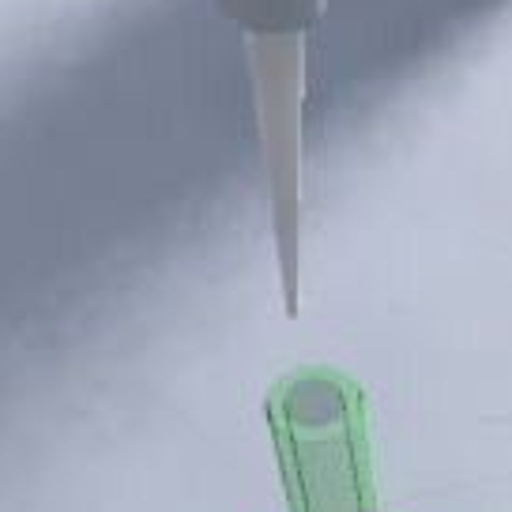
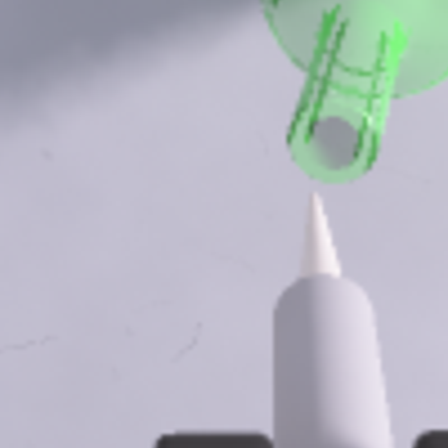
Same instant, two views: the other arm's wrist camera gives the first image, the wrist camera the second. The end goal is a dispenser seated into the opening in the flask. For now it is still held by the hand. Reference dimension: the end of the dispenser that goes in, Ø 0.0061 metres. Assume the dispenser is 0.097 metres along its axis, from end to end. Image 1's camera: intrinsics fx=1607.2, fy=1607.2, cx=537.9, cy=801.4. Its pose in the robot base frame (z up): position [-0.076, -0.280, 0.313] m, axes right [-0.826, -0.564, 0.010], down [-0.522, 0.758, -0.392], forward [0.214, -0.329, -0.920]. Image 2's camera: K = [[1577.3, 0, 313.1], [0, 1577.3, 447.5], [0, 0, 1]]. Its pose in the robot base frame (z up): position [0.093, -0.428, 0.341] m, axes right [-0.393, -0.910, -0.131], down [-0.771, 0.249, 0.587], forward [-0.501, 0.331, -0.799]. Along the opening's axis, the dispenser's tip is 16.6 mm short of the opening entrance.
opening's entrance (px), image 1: [313, 402]
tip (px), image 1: [292, 314]
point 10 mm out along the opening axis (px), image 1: [304, 351]
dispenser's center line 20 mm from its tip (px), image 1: [282, 163]
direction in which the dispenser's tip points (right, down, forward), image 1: [-0.07, 0.56, 0.82]
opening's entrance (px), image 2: [332, 143]
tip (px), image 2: [313, 197]
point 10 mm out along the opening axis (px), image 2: [323, 176]
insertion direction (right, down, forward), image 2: [0.13, -0.59, 0.80]
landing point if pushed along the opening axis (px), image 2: [329, 141]
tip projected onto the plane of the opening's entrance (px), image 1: [310, 402]
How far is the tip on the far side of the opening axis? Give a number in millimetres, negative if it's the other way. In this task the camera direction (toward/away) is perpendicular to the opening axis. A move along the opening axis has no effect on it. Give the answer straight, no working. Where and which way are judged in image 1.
0.1
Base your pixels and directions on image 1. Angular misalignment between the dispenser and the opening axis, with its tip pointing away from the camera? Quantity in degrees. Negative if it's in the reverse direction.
-10
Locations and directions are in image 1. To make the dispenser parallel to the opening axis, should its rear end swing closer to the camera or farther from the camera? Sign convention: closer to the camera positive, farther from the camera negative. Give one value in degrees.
10
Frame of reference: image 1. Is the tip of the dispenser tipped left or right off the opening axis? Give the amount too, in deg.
6° left
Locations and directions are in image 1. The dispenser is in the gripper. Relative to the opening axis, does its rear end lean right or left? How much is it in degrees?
6° right
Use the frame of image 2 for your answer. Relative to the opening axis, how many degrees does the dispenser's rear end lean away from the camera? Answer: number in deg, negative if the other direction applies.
-10
